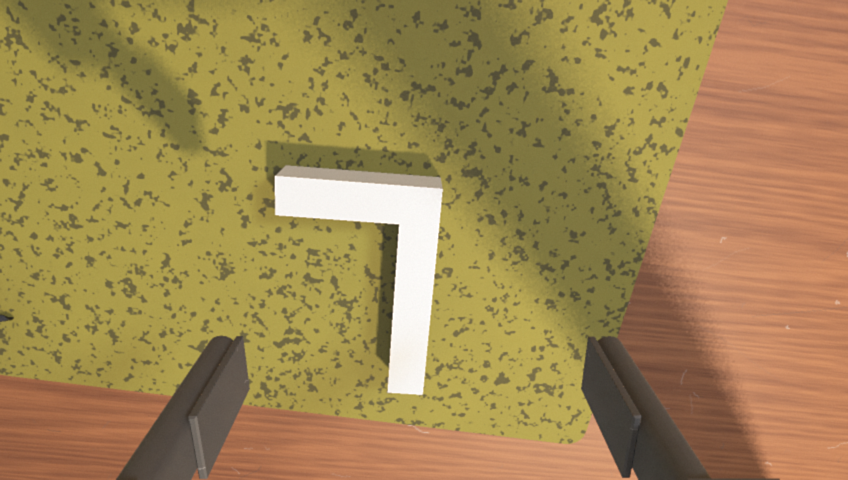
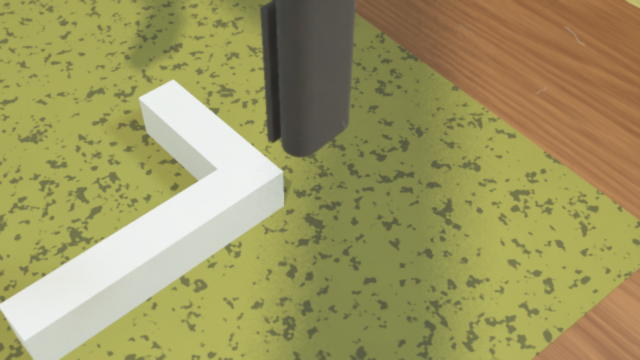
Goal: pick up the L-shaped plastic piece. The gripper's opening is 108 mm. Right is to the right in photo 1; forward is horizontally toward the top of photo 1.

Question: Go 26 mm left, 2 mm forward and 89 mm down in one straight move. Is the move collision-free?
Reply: Yes
